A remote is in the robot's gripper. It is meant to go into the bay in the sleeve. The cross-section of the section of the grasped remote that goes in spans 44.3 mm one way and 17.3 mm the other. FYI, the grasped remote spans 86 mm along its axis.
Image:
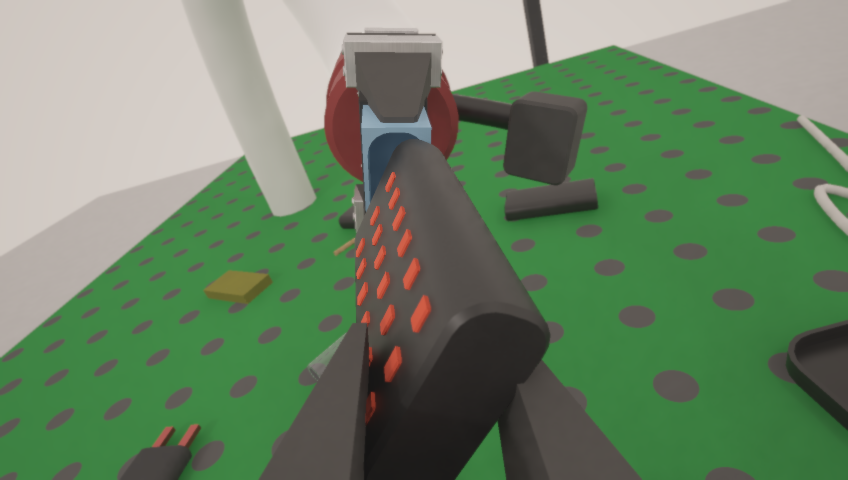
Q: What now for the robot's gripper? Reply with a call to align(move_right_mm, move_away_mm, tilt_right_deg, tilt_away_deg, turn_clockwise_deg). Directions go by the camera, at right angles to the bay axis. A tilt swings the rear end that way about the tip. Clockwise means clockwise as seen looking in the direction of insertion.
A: align(-0.1, 0.0, -3, 4, -25)
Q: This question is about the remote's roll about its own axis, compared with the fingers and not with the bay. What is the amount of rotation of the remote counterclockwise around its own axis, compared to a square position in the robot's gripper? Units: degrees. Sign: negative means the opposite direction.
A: -24
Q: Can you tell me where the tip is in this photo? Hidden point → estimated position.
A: (398, 203)
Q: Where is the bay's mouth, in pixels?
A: (397, 198)
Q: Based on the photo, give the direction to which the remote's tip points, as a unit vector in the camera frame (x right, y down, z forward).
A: [-0.15, -0.46, 0.87]
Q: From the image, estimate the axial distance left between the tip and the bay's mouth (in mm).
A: 3.4
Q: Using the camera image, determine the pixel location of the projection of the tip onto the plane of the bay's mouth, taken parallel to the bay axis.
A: (397, 198)
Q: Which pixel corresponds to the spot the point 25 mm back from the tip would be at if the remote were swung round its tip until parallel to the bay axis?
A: (402, 244)
